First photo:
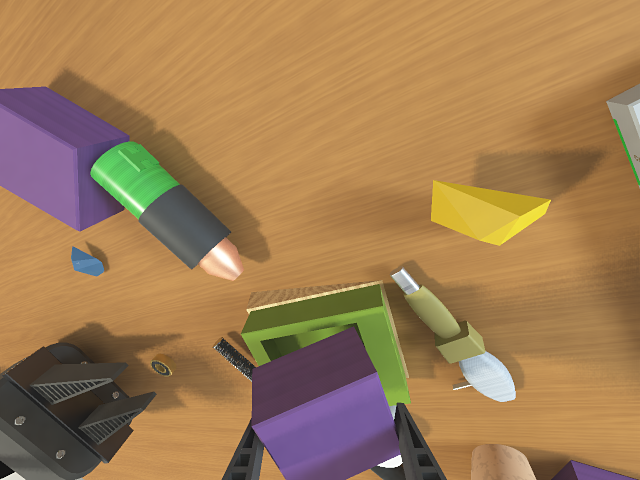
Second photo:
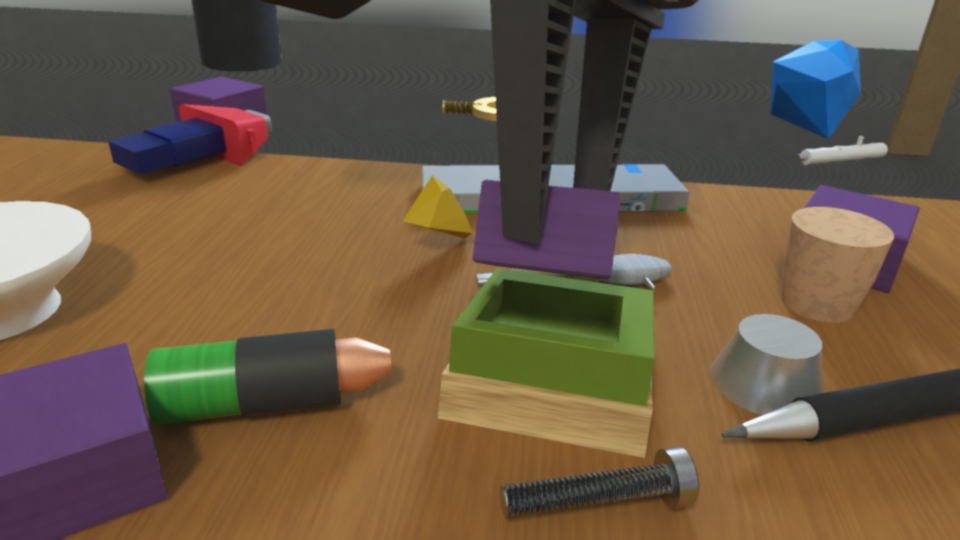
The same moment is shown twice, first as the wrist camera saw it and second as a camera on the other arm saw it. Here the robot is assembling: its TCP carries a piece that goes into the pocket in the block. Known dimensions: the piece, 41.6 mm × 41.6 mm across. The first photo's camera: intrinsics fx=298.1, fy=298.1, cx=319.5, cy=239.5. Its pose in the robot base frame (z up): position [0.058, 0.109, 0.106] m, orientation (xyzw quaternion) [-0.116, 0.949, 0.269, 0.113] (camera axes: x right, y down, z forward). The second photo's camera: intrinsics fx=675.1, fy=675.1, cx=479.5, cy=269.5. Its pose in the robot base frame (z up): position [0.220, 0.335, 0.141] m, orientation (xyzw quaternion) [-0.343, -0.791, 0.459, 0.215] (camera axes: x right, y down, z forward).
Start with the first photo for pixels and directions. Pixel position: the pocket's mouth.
(322, 367)

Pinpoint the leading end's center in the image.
(320, 383)

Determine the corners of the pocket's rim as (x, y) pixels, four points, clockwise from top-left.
(259, 340), (356, 322), (380, 392), (294, 404)

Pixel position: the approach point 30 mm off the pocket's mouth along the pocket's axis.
(315, 436)

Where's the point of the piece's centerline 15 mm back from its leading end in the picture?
(328, 414)

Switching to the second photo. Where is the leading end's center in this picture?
(546, 271)

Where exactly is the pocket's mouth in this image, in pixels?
(554, 307)

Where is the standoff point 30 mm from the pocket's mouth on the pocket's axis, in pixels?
(564, 218)

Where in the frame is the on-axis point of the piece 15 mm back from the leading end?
(552, 226)

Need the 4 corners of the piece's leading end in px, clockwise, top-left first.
(475, 262), (607, 278), (608, 279), (497, 266)

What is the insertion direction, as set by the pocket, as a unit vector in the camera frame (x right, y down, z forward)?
[-0.07, 0.95, 0.30]

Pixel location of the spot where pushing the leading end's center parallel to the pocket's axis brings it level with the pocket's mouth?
(543, 303)

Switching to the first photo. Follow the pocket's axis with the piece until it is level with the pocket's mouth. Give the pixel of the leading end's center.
(322, 360)

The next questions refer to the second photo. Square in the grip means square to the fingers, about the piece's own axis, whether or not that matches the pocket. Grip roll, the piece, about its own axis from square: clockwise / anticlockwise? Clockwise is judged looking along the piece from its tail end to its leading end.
anticlockwise

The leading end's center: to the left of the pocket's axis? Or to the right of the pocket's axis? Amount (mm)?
3.9 mm left

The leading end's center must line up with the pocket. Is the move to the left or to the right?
right

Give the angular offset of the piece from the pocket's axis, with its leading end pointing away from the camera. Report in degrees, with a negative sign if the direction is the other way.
-18

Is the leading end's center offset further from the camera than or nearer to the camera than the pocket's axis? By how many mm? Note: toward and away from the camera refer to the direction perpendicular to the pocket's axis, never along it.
1.8 mm further

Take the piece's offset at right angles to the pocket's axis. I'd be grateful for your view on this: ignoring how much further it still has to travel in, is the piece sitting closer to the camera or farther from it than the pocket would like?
farther

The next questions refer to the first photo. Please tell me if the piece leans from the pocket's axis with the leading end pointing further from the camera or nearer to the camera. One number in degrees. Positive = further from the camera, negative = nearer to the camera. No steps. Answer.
+8

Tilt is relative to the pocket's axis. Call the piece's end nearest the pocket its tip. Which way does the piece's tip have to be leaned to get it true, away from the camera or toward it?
Toward
